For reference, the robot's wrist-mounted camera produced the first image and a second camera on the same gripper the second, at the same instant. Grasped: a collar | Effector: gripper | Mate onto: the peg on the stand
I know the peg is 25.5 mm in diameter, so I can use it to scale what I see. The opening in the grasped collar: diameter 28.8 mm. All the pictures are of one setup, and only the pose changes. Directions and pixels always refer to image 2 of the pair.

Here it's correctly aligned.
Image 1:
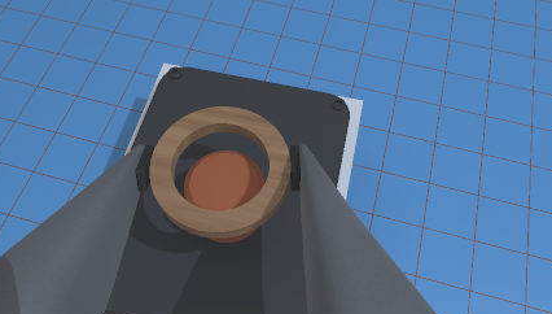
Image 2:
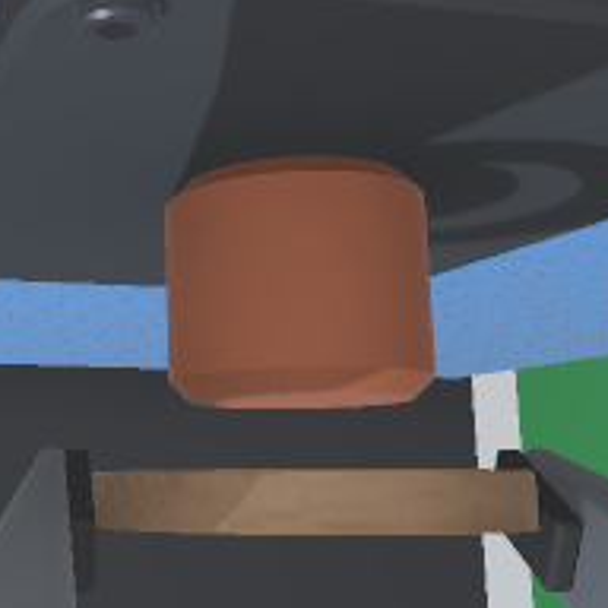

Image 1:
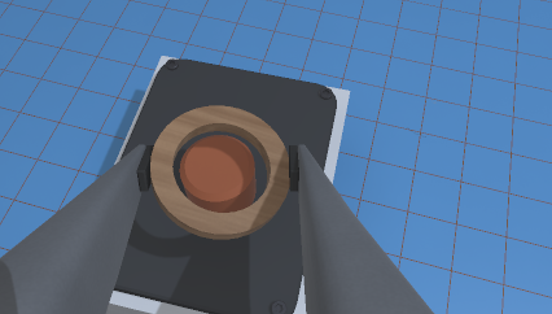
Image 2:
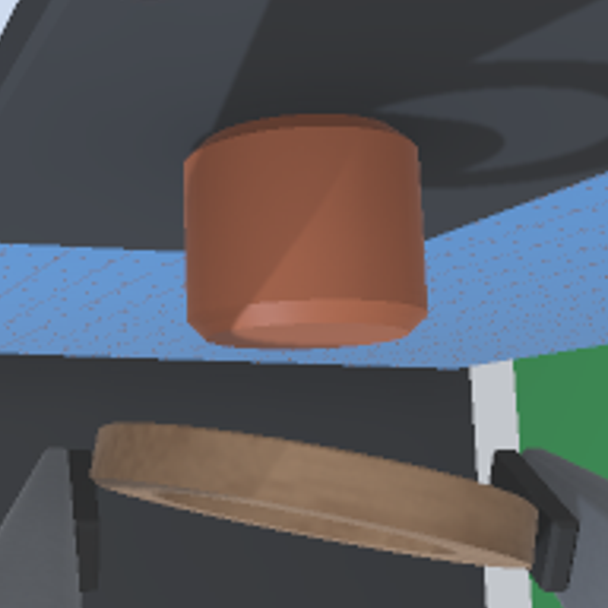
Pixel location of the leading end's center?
(306, 470)
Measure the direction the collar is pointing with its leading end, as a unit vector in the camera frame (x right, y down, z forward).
[0.20, -0.96, 0.21]

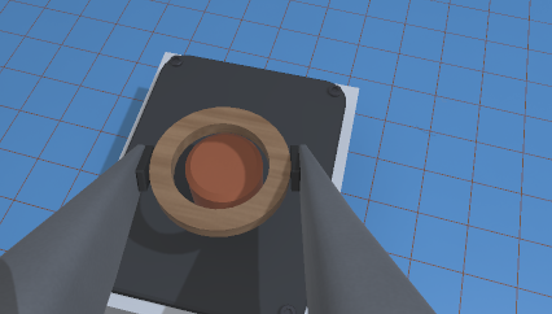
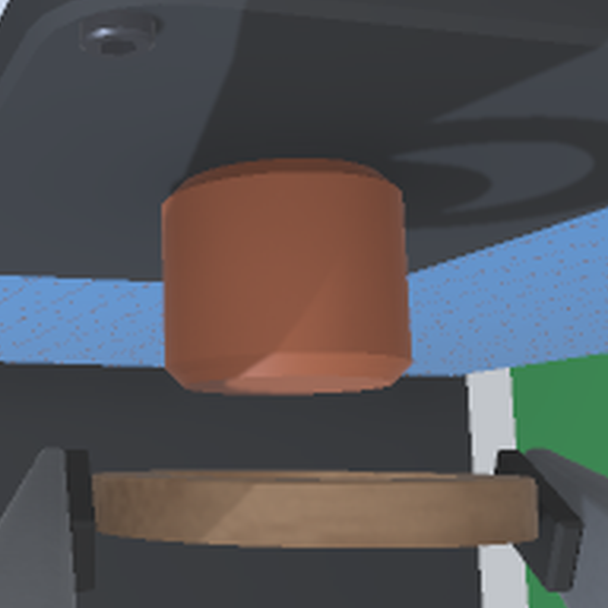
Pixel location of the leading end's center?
(302, 474)
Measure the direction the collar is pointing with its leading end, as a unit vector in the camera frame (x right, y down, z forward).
[0.00, -0.99, 0.14]
